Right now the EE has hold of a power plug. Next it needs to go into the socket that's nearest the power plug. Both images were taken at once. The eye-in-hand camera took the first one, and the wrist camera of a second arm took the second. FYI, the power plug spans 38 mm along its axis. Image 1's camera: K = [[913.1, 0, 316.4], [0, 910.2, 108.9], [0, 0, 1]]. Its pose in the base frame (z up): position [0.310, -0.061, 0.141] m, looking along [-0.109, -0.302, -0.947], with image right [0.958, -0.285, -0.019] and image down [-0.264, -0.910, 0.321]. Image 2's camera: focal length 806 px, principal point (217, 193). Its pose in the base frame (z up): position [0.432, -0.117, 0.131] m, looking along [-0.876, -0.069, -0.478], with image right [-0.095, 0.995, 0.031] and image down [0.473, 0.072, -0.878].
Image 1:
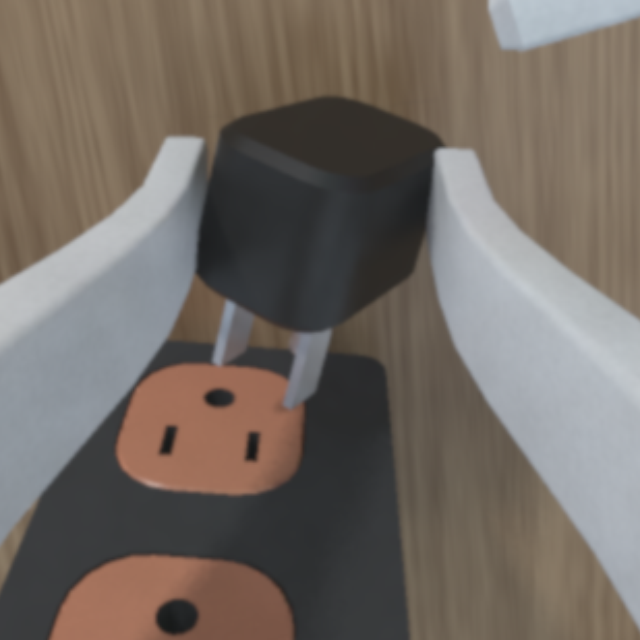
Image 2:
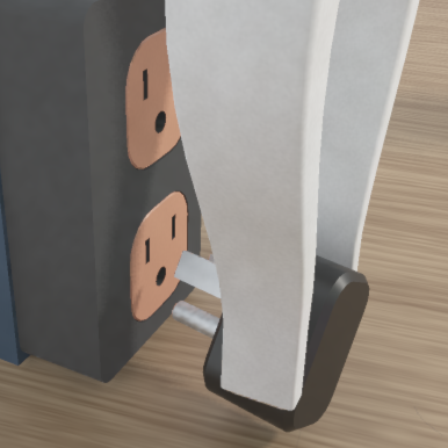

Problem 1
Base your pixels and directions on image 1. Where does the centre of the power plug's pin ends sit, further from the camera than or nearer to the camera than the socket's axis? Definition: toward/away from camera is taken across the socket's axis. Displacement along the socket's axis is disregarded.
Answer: nearer
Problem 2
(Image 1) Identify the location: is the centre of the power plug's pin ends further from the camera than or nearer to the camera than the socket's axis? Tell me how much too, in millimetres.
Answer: 2 mm nearer
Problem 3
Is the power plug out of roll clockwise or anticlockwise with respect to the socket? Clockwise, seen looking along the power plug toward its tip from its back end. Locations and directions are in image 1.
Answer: clockwise
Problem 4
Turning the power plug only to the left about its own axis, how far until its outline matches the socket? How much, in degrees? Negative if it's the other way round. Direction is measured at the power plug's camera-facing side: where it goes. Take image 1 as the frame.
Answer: -31
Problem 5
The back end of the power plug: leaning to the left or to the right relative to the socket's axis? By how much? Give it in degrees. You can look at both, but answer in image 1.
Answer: 9° right
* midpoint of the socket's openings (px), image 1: (214, 421)
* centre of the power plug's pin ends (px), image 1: (282, 365)
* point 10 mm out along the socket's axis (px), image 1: (217, 366)
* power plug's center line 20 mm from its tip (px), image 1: (312, 248)
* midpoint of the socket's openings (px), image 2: (160, 256)
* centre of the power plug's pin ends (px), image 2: (185, 285)
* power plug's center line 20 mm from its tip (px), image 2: (258, 319)
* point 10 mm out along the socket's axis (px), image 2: (196, 267)
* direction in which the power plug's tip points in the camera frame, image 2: [-0.81, -0.32, 0.49]
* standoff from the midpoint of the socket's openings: 12 mm
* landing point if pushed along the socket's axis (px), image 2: (140, 271)
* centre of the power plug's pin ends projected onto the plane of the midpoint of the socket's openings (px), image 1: (277, 432)
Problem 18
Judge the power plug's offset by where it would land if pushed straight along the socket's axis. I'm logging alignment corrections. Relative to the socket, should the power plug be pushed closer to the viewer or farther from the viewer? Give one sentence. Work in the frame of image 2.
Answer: It should be pushed farther from the viewer.
